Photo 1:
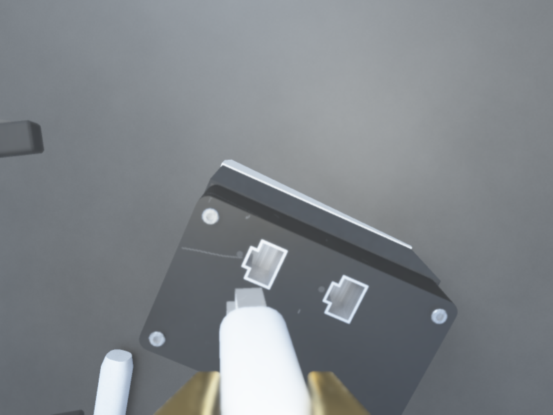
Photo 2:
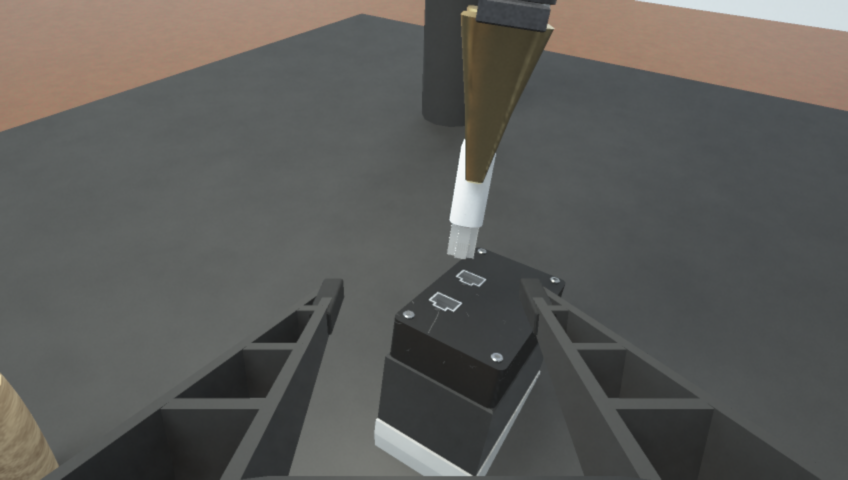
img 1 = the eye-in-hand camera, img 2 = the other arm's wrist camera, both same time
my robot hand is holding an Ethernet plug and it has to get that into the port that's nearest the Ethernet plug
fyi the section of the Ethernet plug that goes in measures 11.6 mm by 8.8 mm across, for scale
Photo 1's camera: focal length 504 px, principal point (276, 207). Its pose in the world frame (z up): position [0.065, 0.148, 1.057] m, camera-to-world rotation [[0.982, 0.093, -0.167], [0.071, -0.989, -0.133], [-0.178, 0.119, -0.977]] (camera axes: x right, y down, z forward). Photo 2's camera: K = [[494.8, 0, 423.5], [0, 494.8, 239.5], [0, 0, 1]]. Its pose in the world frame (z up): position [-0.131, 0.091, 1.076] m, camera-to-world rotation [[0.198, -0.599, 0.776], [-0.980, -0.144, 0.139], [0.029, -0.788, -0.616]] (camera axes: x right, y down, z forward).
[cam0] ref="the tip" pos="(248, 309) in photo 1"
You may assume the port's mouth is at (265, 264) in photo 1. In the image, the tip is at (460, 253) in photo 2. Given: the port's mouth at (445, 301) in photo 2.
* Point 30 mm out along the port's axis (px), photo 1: (263, 302)
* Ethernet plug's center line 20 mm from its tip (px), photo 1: (254, 345)
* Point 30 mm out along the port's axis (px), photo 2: (455, 247)
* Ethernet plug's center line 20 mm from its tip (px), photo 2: (467, 211)
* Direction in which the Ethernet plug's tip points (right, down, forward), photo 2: [-0.13, 0.92, 0.36]
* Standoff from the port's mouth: 29.1 mm
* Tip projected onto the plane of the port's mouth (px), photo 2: (450, 307)
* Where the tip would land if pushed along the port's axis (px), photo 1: (253, 272)
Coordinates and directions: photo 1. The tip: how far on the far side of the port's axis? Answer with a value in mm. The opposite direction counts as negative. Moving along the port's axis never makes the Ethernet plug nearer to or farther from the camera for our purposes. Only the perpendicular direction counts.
2.8
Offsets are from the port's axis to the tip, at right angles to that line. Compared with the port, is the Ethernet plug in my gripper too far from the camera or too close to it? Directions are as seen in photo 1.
It's too far from the camera.
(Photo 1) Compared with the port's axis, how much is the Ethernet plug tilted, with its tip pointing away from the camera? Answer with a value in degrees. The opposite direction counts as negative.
1
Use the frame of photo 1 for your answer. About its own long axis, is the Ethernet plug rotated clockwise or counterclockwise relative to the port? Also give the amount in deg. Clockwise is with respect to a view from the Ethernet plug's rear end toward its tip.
24° counterclockwise
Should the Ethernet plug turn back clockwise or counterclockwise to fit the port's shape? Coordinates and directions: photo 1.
clockwise
